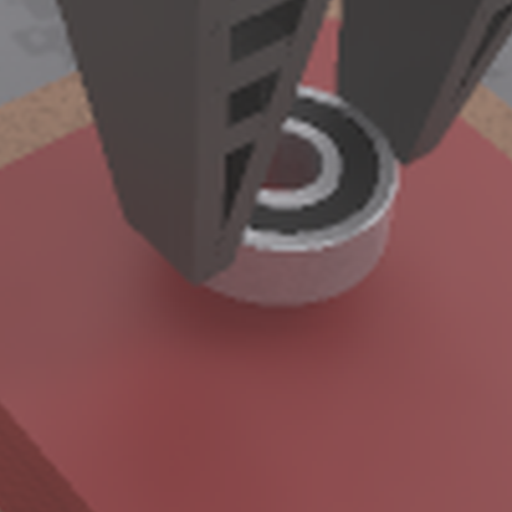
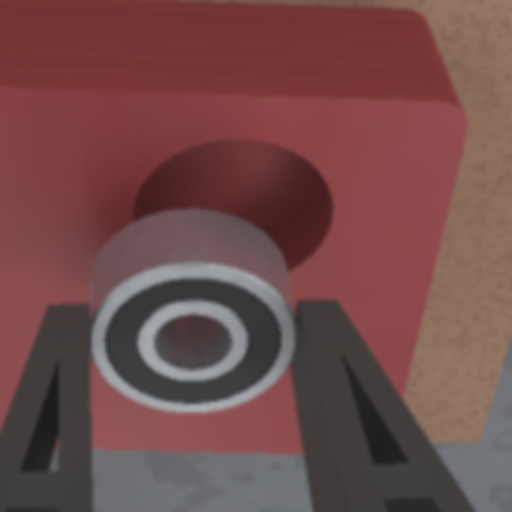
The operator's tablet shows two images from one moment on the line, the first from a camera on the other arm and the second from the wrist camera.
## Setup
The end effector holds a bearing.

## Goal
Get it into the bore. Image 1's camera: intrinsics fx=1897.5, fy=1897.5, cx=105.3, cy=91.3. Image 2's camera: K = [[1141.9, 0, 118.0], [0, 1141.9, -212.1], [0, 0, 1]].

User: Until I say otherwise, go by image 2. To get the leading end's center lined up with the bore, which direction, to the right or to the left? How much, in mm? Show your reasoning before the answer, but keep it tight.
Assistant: Leading end at (189,284), bore at (232,215)
Gap along the axis ≈ 4.2 mm
Pushed straight in, it lands at (186,251)
Its miss has a component of 49.5 px to the left
Scale that way ≈ 9.37 px/mm
Offset = 49.5 / 9.37 = 5.3 mm
Answer: Right, 5.3 mm
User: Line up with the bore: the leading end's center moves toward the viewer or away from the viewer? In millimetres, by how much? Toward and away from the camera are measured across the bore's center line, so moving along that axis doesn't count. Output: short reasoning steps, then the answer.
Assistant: Image 2: leading end at (189,284), bore at (232,215)
Image 1: leading end at (271,217), bore at (264,192)
Let g be the gap along the axis, d the offset away from image 2's camera, and s the offset to the right in image 2
s ≈ -5.3 mm
In image 2 it looks 6.2 mm out along the axis: 0.73 g + 0.68 d + 0.02 s = 6.2
In image 1 it looks -2.1 mm out along the axis: 0.69 g - 0.4 d + 0.6 s = -2.1
Solving: g = 4.3 mm, d = 4.7 mm
Answer: Toward, 4.7 mm
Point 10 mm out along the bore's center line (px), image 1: (277,115)
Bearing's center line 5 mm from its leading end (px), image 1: (276,177)
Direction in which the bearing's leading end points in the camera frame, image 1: [-0.03, 0.73, 0.68]
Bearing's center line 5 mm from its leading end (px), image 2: (191,324)
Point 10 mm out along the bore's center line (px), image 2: (242,295)
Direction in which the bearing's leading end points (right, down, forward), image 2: [0.00, -0.41, 0.91]
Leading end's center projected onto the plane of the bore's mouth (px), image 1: (265,248)
